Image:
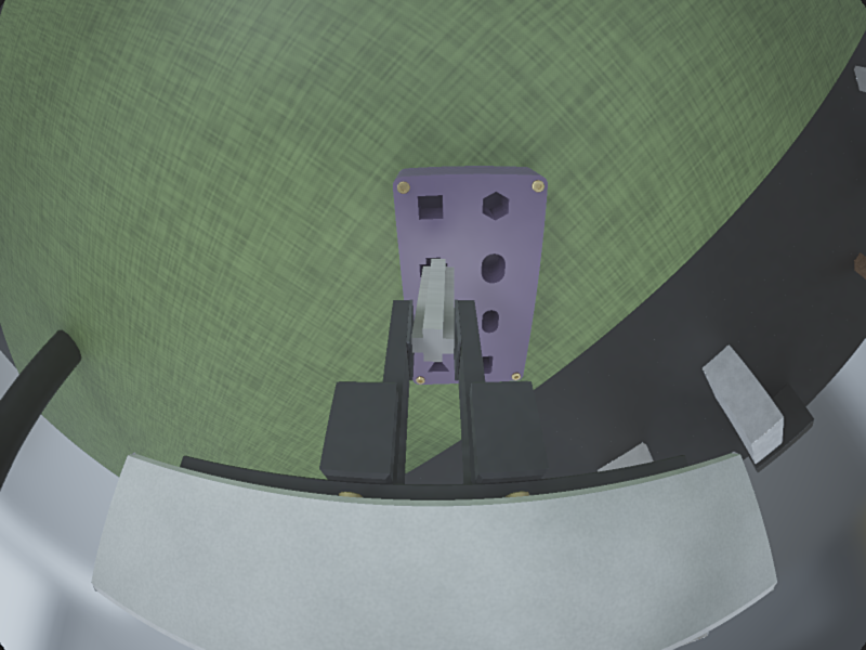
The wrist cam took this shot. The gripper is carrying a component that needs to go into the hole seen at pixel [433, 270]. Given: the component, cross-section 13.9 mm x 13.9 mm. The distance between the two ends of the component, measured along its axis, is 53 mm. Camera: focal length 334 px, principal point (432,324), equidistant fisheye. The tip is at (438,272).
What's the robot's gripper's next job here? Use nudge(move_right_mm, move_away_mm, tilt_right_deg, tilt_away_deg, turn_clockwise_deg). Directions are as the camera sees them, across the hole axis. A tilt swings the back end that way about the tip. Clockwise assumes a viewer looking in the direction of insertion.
nudge(-2.4, 14.1, 3, 0, -2)

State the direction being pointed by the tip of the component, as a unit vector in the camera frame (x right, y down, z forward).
[0.05, -0.59, 0.81]

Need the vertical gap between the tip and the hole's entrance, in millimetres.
31 mm

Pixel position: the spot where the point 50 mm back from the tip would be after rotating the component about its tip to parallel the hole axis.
(440,340)

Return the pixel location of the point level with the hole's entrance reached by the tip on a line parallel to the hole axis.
(437,247)

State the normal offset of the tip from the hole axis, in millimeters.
14 mm
